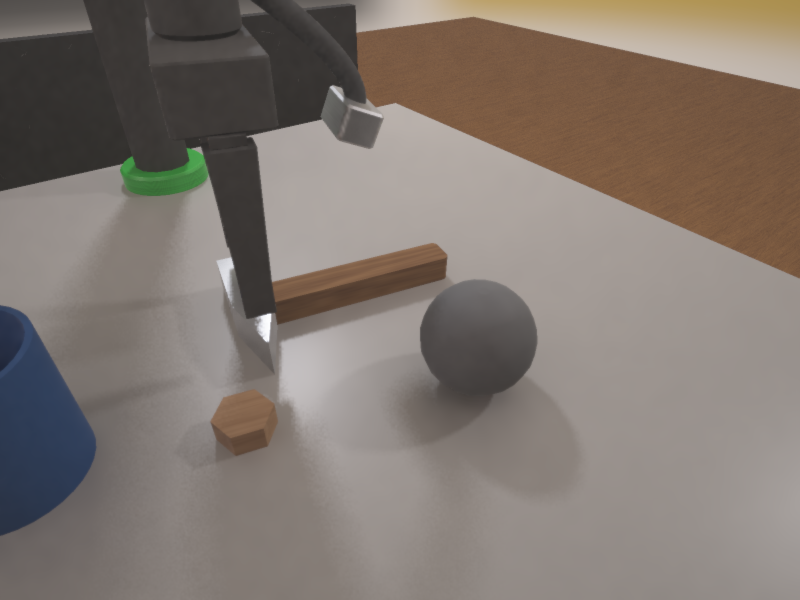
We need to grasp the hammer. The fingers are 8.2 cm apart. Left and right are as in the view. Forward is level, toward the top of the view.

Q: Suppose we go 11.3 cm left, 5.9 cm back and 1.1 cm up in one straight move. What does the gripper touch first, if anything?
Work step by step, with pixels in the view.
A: Path of the gripper's tip: [249, 273] to [35, 313]
Height above the table: 4.5 cm to 5.6 cm
After 10.4 cm, a finger hits the mug at [27, 319].
Answer: The mug
